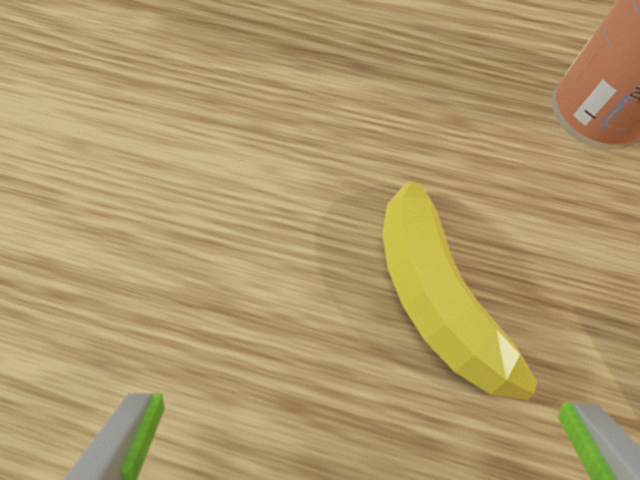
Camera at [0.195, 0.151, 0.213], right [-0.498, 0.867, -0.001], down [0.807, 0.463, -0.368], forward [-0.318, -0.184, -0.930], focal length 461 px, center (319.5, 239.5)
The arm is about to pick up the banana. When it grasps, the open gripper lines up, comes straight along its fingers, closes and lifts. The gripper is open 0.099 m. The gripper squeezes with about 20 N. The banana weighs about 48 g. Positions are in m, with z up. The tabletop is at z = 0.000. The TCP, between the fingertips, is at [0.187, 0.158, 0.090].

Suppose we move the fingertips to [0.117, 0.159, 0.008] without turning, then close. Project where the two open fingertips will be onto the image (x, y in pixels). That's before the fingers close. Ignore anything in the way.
[312, 272] and [526, 276]

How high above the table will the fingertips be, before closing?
0.008 m

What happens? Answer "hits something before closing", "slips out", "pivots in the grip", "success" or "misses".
success
